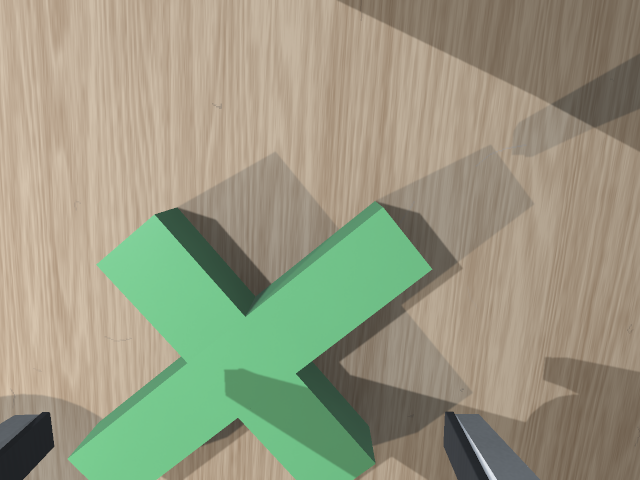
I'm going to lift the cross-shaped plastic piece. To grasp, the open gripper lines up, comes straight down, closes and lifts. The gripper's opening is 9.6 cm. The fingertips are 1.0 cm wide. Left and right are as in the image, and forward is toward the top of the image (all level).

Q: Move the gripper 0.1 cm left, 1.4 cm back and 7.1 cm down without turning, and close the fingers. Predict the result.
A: It's held firmly, and lifts cleanly.

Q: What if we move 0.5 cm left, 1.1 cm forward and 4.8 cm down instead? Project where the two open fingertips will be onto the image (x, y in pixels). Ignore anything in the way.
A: (118, 317) and (391, 316)
